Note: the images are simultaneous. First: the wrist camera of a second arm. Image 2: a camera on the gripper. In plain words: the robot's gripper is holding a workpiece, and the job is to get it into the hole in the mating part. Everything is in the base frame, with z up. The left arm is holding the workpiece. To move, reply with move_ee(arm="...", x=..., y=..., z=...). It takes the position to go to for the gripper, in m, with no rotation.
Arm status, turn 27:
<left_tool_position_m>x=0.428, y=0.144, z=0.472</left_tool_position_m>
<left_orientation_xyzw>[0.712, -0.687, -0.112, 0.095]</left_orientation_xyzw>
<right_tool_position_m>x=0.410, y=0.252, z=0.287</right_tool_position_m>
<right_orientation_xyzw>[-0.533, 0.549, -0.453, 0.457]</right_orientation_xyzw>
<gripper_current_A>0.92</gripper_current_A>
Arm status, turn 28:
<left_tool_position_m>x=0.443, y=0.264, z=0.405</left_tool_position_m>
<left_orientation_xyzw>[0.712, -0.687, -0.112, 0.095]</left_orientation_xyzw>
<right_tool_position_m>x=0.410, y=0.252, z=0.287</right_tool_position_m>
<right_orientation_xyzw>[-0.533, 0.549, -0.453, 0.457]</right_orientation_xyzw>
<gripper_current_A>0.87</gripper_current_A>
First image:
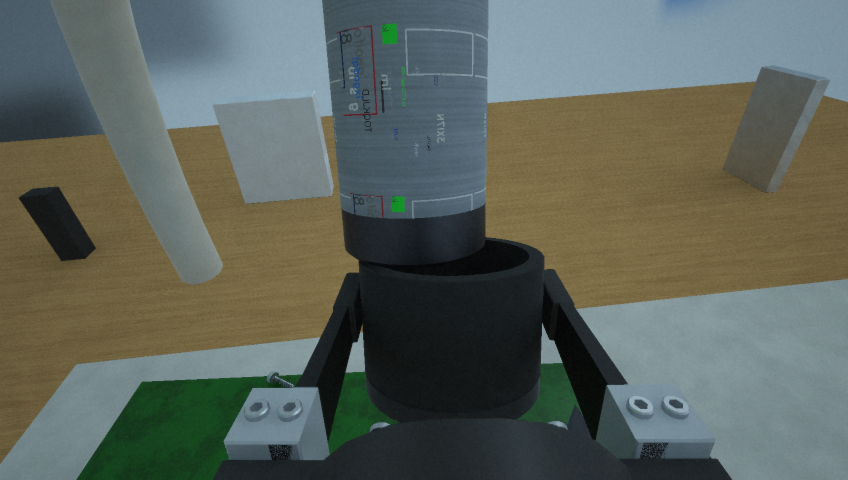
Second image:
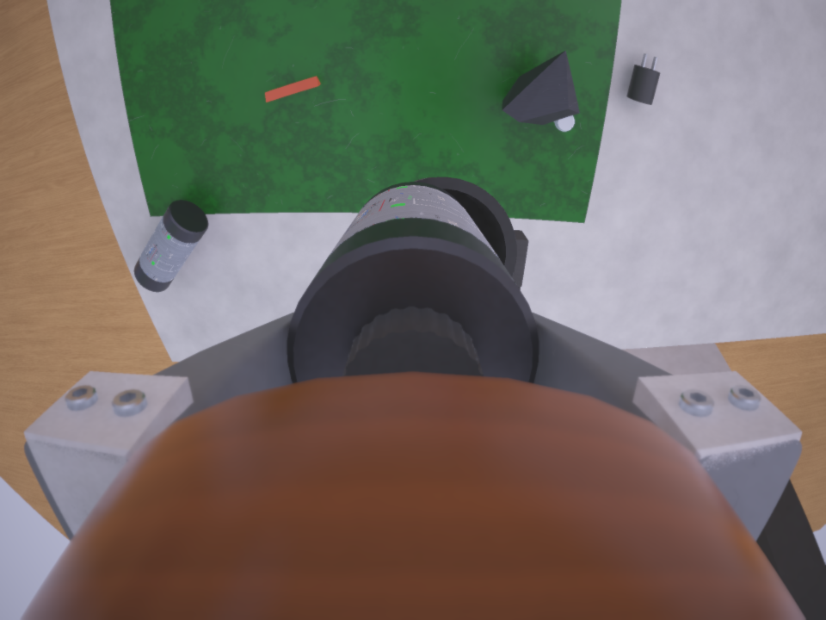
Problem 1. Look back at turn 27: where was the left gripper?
x=0.428, y=0.144, z=0.472

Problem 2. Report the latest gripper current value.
0.87 A

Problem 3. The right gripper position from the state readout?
x=0.410, y=0.252, z=0.287
